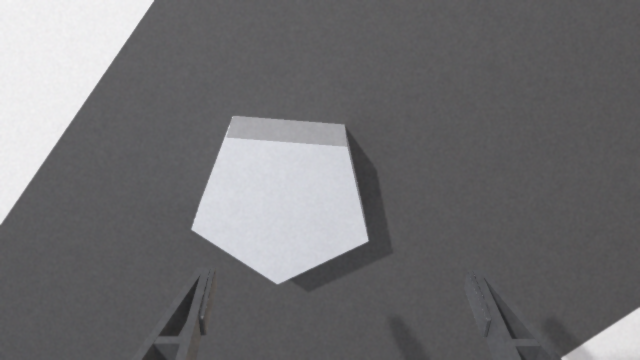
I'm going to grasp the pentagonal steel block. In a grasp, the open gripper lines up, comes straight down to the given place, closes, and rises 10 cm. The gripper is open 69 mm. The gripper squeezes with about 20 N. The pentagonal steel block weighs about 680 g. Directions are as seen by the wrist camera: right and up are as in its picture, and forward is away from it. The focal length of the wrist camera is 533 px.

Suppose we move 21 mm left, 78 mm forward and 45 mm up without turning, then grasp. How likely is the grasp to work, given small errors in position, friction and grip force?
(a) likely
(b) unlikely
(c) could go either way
c

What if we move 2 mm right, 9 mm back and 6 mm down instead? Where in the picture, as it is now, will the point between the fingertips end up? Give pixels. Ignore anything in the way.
(352, 305)

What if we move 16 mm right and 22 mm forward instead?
(389, 265)

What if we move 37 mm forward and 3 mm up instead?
(337, 248)

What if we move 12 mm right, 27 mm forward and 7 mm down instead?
(375, 284)

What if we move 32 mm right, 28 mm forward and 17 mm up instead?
(435, 211)

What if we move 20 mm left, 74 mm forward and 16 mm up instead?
(286, 205)

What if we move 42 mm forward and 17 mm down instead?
(336, 303)

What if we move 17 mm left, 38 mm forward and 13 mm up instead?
(288, 220)
